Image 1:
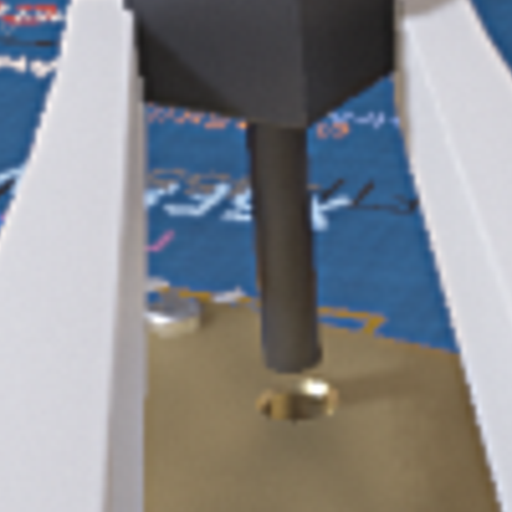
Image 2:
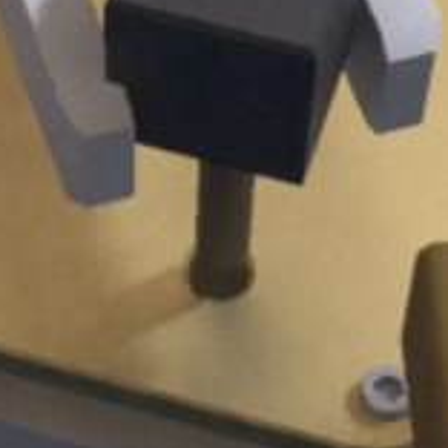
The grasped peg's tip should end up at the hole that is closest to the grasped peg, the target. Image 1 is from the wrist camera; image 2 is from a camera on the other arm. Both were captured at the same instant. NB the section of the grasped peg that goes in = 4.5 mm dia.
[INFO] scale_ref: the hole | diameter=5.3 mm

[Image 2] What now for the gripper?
It's lined up and straight, so push it straight in.
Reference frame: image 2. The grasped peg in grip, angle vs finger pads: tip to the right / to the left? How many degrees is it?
0°
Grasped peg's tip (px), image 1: (292, 359)
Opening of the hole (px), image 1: (297, 401)
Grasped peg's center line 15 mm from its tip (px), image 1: (279, 177)
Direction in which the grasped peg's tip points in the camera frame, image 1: [0.08, 0.95, 0.29]
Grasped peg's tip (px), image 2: (222, 247)
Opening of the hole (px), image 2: (218, 270)
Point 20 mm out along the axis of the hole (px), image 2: (227, 132)
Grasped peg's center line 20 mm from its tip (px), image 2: (231, 104)
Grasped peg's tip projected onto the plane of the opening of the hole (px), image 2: (220, 269)
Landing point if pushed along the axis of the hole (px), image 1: (295, 401)
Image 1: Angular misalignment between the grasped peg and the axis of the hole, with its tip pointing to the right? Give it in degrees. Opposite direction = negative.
0
